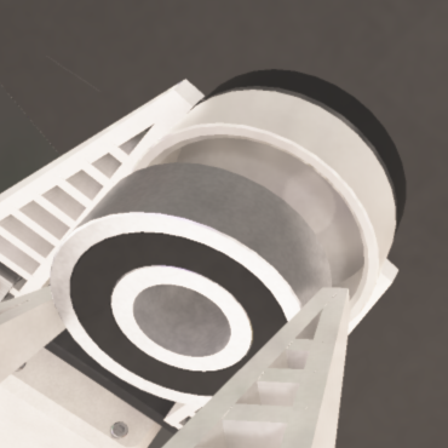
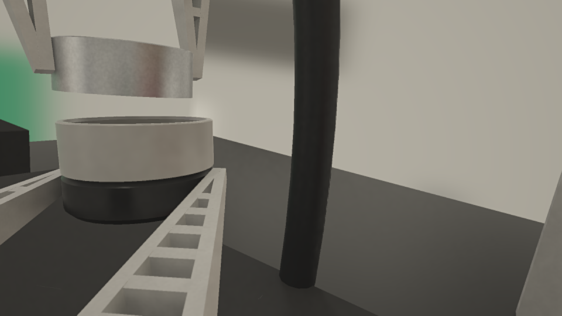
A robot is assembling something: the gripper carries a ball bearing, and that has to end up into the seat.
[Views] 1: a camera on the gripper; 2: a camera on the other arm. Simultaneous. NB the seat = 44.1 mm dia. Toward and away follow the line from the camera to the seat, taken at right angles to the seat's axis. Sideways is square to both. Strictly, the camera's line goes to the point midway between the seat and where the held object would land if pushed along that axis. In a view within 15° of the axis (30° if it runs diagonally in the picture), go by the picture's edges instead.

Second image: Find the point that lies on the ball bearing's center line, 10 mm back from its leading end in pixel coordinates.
(126, 63)
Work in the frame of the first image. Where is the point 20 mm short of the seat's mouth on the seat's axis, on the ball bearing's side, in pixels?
(209, 308)
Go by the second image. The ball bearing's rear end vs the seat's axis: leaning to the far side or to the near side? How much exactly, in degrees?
2.3° to the near side
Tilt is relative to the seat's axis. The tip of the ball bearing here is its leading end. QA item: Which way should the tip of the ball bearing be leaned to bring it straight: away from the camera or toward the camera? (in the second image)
The tip should be leaned 2.3° toward the camera.
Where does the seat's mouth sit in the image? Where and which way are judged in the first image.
(251, 245)
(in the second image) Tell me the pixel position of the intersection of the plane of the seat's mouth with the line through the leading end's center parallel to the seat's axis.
(129, 119)
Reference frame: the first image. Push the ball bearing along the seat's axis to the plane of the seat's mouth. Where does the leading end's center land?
(233, 241)
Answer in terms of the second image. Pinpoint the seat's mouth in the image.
(139, 119)
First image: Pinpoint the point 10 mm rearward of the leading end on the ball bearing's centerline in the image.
(194, 301)
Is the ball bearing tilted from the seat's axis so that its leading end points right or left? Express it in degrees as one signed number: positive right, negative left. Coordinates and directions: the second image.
-2.8
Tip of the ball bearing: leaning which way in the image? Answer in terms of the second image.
Left
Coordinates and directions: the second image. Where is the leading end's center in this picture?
(127, 93)
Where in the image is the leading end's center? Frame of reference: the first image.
(215, 266)
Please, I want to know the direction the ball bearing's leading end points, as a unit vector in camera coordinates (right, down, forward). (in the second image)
[-0.07, 0.98, 0.19]
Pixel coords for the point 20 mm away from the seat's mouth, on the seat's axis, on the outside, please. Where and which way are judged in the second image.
(136, 60)
